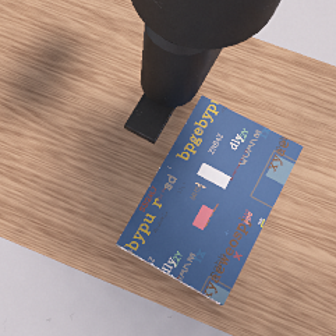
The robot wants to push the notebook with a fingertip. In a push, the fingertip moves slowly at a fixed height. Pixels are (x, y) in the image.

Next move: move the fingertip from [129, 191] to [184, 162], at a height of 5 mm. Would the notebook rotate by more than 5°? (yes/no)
yes
